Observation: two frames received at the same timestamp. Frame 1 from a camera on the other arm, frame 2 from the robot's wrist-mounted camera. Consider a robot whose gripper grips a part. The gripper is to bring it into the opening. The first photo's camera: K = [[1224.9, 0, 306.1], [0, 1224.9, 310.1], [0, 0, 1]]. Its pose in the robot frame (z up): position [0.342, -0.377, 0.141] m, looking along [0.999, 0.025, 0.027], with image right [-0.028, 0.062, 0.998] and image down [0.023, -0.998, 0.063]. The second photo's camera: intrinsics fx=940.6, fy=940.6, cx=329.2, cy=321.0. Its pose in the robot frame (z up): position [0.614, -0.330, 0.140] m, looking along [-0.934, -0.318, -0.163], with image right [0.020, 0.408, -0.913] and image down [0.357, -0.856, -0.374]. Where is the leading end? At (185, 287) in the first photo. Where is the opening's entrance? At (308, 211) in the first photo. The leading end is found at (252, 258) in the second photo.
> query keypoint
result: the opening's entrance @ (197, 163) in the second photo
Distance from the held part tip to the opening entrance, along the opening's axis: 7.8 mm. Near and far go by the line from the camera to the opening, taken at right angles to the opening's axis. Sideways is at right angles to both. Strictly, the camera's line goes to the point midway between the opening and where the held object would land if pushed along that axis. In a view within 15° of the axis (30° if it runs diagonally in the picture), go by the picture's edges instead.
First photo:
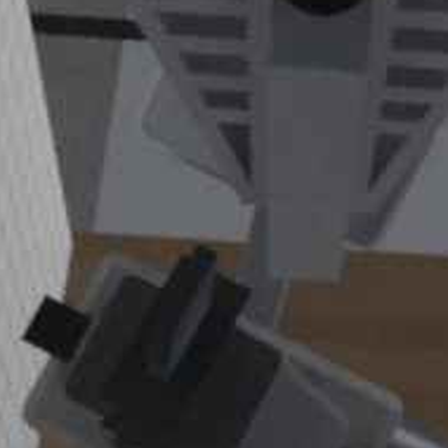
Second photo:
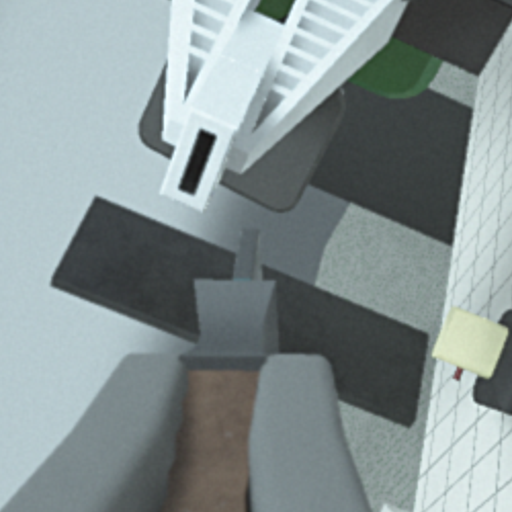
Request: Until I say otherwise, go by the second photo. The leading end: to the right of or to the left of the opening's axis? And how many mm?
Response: 13.1 mm right
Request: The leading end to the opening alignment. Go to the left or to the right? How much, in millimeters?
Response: 13.1 mm left
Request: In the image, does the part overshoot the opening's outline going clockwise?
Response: No.
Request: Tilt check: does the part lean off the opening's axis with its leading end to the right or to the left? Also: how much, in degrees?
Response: 7.0° left
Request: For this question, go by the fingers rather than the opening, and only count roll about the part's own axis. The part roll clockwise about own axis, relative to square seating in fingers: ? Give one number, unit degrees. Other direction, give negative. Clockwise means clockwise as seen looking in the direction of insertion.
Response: 0.0
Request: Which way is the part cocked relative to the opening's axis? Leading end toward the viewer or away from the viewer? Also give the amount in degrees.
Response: 0.5° toward
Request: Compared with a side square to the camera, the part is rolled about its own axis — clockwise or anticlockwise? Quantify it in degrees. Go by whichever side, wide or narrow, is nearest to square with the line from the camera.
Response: 9.6° anticlockwise
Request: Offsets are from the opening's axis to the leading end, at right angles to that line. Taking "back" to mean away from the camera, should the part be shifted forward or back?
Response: forward
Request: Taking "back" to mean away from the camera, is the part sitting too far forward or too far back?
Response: too far back
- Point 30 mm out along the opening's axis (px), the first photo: (301, 307)
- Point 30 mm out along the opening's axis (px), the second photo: (139, 275)
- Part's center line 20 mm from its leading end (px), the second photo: (239, 348)
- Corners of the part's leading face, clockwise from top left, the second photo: (241, 228), (258, 228), (262, 286), (245, 286)
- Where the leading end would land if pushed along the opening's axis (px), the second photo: (261, 230)
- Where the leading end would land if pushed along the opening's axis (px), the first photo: (181, 261)
